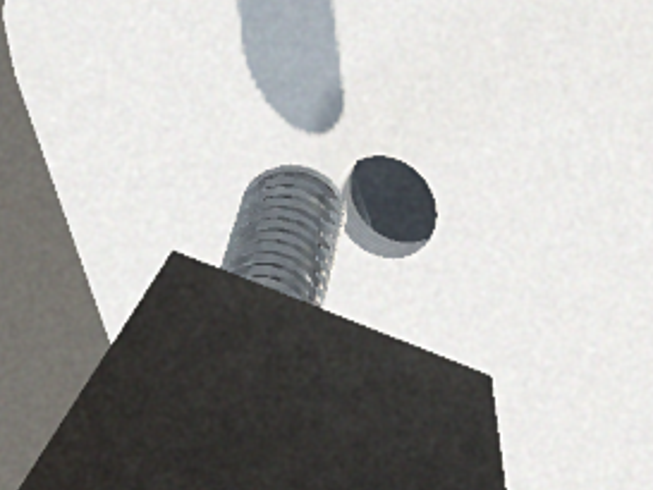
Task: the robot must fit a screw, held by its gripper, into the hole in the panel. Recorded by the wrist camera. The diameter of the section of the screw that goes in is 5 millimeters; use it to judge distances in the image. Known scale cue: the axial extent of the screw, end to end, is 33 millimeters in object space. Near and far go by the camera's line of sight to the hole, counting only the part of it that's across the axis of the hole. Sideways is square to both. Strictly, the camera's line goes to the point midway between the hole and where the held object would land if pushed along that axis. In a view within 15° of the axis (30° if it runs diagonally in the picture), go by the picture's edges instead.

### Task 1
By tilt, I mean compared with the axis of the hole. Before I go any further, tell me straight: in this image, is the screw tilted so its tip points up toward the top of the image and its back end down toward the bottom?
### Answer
Yes
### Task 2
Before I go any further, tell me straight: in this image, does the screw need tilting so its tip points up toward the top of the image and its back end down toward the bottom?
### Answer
No
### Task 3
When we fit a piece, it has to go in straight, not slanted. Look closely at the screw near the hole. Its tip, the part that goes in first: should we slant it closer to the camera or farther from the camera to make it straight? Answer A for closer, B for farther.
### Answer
A
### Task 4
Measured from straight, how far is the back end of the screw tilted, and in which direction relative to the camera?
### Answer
4°, toward the camera
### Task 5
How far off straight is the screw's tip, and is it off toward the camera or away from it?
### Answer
4°, away from the camera
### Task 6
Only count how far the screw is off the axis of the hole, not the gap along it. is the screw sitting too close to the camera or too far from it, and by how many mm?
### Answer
too far from the camera, 1.7 mm
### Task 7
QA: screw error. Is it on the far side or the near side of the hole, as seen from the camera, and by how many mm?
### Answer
Far side, 1.7 mm
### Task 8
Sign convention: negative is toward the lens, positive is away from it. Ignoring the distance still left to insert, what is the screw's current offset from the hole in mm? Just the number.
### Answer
1.7
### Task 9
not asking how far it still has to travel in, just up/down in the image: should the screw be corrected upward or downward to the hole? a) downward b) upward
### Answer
a
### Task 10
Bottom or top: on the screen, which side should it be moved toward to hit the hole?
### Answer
bottom
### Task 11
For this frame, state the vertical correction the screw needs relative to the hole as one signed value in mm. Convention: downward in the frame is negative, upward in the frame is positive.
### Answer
-2.9 mm
